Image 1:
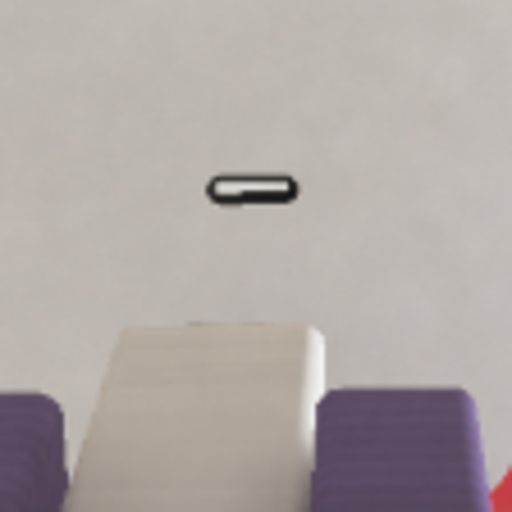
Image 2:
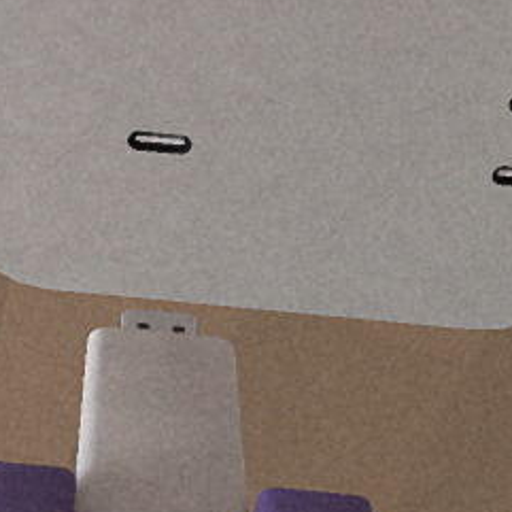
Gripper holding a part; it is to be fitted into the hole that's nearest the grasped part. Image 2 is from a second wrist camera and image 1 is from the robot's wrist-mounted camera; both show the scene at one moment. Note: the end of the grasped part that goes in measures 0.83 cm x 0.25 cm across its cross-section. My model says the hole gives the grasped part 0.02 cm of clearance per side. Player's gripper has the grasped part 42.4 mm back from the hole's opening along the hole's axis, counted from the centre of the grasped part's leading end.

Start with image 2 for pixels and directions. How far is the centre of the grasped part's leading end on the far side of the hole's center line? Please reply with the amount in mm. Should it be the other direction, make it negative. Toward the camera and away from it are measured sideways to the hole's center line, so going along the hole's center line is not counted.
0.0
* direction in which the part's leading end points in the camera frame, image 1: [0.01, -0.40, 0.92]

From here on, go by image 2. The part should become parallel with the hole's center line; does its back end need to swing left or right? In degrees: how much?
0 degrees
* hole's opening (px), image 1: (252, 189)
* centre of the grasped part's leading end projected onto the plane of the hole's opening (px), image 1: (252, 189)
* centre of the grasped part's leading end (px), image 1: (226, 336)
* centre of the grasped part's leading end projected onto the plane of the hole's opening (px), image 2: (159, 142)
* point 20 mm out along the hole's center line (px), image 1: (241, 250)

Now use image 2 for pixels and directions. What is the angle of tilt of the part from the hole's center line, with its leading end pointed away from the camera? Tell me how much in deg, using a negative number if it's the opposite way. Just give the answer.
0

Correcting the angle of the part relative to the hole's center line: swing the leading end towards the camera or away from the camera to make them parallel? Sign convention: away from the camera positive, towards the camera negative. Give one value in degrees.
0
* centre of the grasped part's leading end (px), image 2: (159, 319)
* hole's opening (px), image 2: (159, 142)
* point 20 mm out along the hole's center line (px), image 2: (159, 216)
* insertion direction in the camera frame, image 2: [0.03, -0.42, 0.91]
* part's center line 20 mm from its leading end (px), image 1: (209, 433)

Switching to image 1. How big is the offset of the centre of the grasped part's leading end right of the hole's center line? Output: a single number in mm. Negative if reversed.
0.0
